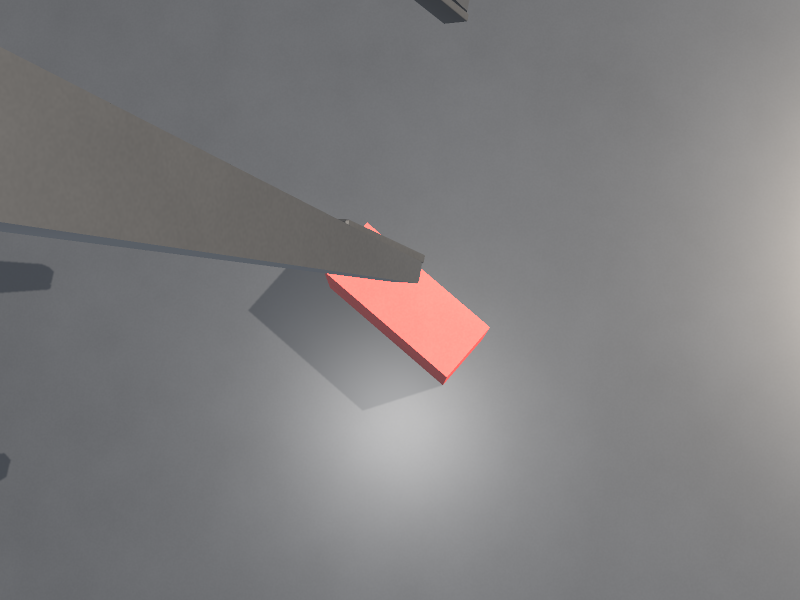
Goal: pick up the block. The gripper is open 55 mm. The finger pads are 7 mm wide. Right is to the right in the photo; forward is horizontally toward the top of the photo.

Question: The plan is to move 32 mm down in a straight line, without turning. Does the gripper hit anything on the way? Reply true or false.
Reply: false
